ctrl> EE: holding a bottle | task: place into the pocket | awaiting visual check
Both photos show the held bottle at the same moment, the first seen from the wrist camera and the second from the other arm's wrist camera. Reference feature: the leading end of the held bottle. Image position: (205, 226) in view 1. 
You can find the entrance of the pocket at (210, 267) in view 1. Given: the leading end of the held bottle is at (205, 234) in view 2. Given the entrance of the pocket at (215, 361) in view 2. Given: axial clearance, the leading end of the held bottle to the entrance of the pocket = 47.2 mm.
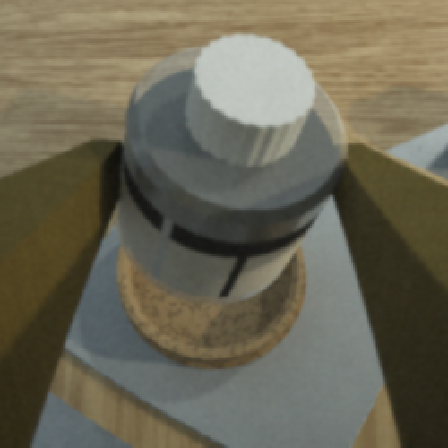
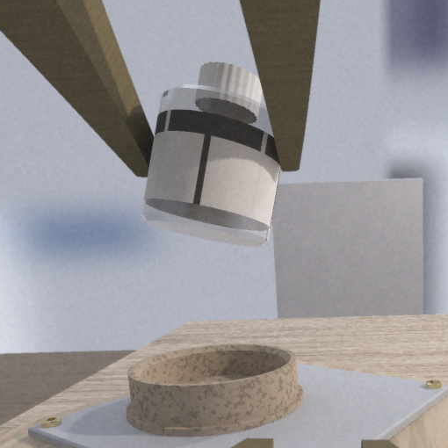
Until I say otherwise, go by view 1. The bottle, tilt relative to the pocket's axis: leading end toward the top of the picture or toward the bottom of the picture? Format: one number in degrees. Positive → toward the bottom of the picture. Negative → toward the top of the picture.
+10
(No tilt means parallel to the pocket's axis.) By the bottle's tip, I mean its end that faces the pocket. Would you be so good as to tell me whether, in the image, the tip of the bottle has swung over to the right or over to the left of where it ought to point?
It has swung 11° over to the left.
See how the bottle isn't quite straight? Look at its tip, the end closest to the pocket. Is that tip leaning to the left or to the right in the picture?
Left
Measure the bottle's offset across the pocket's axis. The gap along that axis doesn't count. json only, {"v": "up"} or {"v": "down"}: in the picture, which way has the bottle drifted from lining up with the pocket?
{"v": "down"}
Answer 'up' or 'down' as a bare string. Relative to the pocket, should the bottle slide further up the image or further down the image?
up
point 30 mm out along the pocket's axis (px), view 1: (205, 241)
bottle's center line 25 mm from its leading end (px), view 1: (223, 172)
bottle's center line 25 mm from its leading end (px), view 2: (217, 165)
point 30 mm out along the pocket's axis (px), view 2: (208, 282)
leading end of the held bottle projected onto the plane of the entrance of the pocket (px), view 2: (216, 362)
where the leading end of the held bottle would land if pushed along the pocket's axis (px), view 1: (212, 271)
